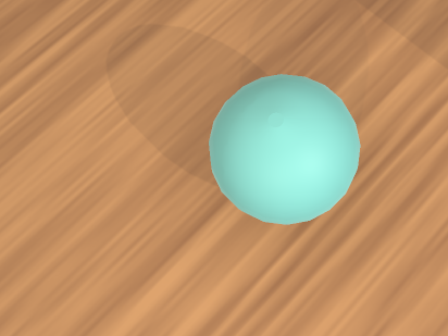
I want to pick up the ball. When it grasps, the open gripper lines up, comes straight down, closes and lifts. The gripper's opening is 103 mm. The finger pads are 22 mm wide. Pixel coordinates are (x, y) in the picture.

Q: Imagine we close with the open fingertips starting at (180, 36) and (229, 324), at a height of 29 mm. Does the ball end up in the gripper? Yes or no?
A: No
